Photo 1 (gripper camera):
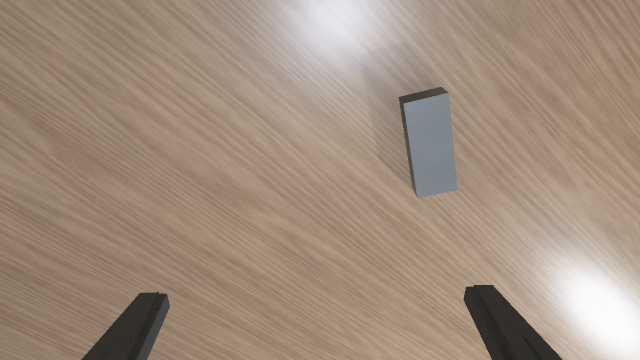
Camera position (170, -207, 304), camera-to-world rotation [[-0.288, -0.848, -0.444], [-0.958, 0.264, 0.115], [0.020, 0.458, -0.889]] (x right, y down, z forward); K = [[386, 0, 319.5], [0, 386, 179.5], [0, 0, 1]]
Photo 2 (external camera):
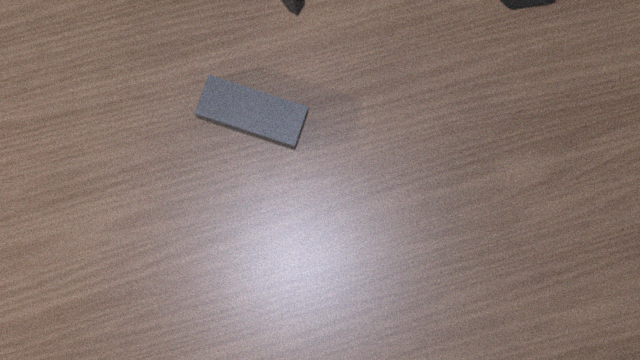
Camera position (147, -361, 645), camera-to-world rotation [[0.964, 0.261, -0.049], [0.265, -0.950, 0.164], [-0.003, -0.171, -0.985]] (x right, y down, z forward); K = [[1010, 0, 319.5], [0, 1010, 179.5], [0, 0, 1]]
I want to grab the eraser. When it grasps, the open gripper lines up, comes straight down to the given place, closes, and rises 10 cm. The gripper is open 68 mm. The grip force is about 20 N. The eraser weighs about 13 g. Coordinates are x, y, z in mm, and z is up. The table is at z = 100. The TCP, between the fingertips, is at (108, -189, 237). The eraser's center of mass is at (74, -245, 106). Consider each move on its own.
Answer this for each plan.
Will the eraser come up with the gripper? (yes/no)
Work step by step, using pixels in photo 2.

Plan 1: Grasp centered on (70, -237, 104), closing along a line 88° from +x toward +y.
Open fingertips: (229, 155) and (267, 41)
Their height above the table: 4 mm
Way in: clear.
The fingers overlap it by 8 mm from their tips.
Width at the pads: 22 mm
Once gripped, the pads press on it head-on.
Weight: about 13 g
Center of mass: (252, 112), 4 mm horizontally from the middle of where it's gripped
The pads can hold that.
Answer: yes

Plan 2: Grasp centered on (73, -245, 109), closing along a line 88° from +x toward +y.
Open fingertips: (230, 169) and (268, 53)
Their height above the table: 9 mm
Way in: clear.
The fingers overlap it by 3 mm from their tips.
Width at the pads: 22 mm
Once gripped, the pads press on it head-on.
Weight: about 13 g
Center of mass: (252, 112), 1 mm horizontally from the middle of where it's gripped
The pads can hold that.
Answer: yes

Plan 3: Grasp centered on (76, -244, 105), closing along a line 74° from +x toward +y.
Open fingertips: (221, 163) and (287, 60)
Their height above the table: 5 mm
Way in: clear.
The fingers overlap it by 8 mm from their tips.
Width at the pads: 24 mm
Once gripped, the pads press on it about 10° from head-on.
Weight: about 13 g
Center of mass: (252, 112), 1 mm horizontally from the middle of where it's gripped
The pads can hold that.
Answer: yes

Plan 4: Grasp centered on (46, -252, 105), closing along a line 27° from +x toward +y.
Open fingertips: (139, 122) and (260, 98)
Their height above the table: 5 mm
Way in: a finger hits the eraser at (262, 91).
Answer: no

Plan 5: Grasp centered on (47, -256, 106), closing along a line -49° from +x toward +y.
Open fingertips: (173, 64) and (224, 173)
Their height above the table: 6 mm
Way in: clear.
The fingers overlap it by 6 mm from their tips.
They meet a corner or a slope.
That's too steep for friction to hold.
Answer: no
